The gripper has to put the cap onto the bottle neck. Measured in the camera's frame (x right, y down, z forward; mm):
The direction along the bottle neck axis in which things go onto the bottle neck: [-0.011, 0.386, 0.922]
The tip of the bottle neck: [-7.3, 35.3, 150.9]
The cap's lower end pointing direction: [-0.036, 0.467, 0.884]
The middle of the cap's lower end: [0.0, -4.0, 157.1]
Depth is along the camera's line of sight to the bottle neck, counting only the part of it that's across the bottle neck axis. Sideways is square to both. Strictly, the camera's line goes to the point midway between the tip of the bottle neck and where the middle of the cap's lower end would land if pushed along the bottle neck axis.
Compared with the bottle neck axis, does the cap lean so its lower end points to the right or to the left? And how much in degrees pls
left, 2 deg

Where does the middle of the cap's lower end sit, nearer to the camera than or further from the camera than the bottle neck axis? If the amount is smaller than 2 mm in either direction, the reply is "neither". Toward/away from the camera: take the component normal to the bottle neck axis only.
further

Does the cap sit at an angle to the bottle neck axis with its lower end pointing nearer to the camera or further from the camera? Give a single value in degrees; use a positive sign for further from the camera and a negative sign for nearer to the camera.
-5

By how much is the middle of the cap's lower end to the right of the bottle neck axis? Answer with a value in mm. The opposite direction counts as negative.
8.9
